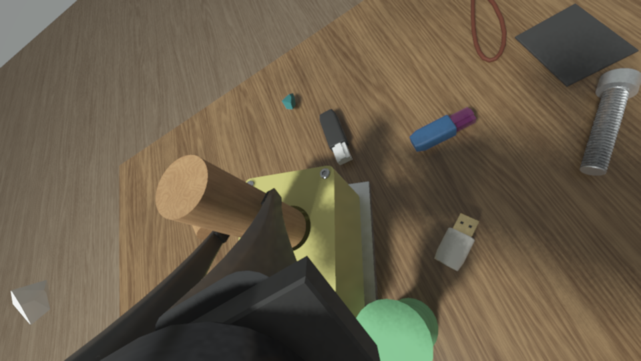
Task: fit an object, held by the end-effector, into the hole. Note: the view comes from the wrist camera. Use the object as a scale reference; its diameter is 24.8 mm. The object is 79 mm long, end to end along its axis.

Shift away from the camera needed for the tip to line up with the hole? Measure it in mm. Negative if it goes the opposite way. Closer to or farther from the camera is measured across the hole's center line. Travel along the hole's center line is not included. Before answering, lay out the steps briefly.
Tip at (287, 227), hole at (289, 228)
Gap along the axis ≈ 0.2 mm
Pushed straight in, it lands at (287, 227)
Its miss has a component of 2.0 px away from the camera
Scale that way ≈ 1.42 px/mm
Offset = 2.0 / 1.42 = 1.4 mm
Answer: -1.4
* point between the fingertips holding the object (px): (250, 209)
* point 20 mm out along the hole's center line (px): (271, 221)
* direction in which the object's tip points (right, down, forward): [0.39, 0.33, 0.86]
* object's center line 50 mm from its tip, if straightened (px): (233, 206)
